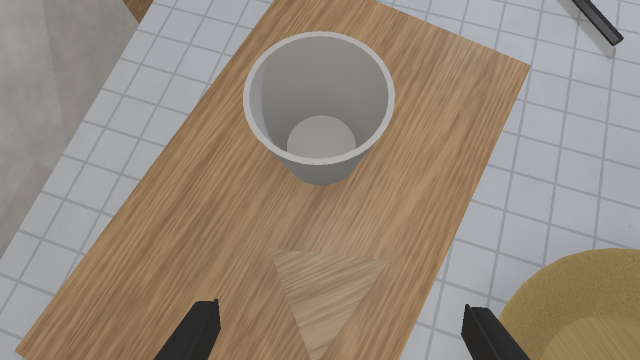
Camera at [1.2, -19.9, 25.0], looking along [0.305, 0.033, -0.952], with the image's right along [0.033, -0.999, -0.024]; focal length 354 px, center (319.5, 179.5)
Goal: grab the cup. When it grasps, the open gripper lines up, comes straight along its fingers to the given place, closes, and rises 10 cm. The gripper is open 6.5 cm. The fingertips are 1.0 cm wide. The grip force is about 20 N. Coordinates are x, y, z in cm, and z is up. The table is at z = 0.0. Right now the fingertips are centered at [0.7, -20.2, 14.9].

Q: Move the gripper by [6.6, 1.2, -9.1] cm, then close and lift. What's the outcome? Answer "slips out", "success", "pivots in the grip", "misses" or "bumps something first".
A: misses

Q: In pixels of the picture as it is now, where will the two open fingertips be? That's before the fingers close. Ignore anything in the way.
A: [259, 182] and [373, 183]

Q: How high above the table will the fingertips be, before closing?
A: 5.8 cm
